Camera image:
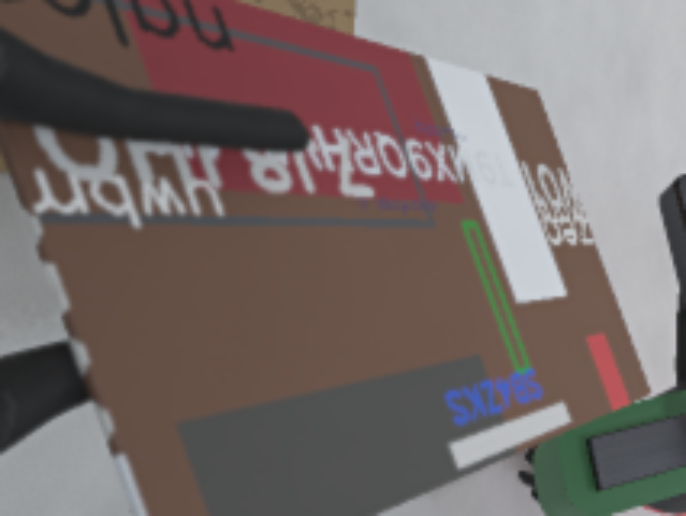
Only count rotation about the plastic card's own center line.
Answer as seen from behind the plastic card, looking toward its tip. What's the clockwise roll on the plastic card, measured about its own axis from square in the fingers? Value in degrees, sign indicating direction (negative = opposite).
-19.8
